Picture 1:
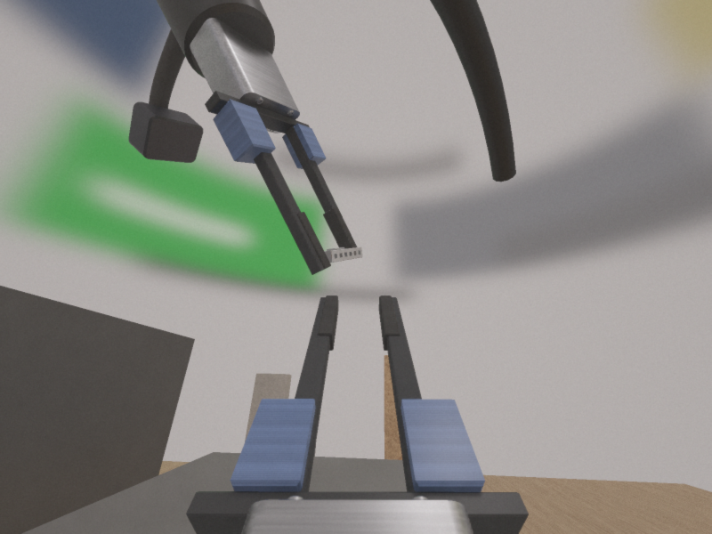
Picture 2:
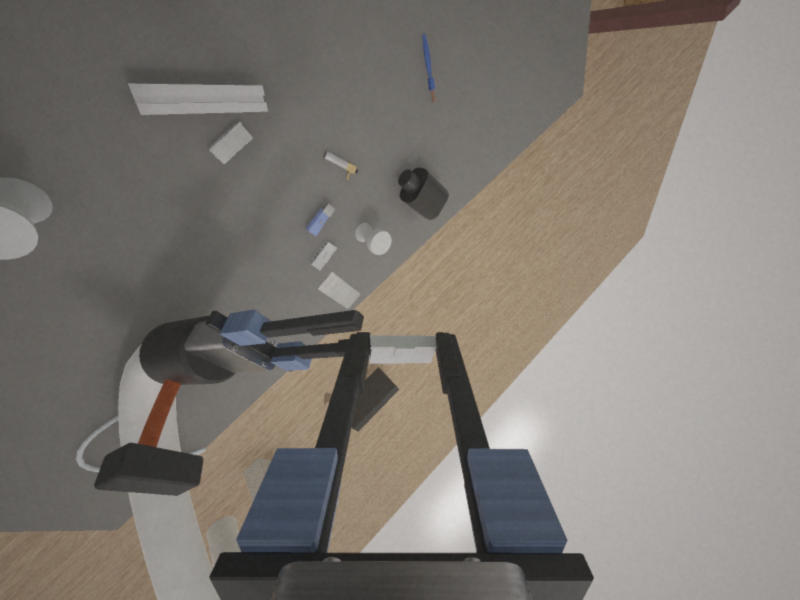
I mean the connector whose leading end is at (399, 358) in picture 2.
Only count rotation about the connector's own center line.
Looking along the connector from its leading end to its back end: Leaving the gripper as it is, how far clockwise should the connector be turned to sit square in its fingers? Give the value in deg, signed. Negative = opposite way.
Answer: -8
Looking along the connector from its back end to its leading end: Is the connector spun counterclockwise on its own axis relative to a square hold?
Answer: yes
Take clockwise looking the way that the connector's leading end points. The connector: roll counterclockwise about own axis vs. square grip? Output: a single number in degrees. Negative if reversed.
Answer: 8
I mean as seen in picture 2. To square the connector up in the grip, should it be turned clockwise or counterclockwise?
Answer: clockwise
